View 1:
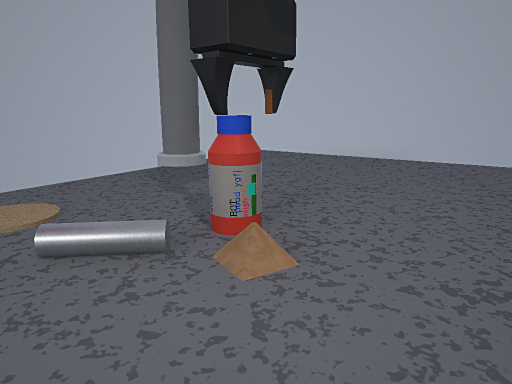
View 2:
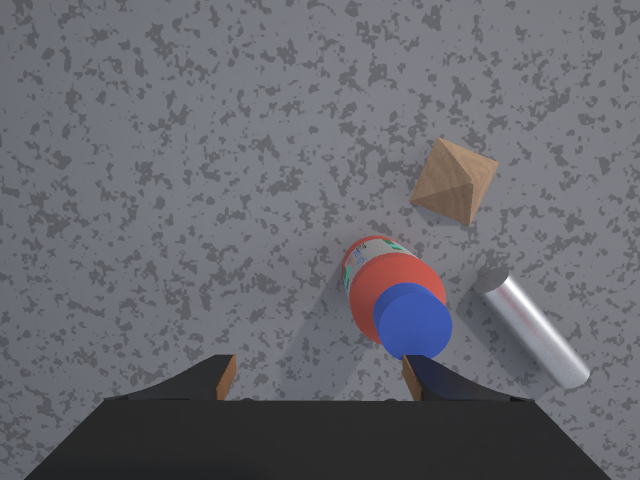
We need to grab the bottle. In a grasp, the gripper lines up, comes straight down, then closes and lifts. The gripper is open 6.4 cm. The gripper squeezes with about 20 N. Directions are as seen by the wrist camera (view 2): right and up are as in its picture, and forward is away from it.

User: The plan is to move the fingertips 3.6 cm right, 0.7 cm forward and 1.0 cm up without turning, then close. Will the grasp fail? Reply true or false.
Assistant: false

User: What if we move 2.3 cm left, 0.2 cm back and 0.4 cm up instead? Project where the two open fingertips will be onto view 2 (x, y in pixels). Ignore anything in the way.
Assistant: (175, 354) and (344, 355)

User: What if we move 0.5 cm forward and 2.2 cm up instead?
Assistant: (239, 304) and (399, 304)
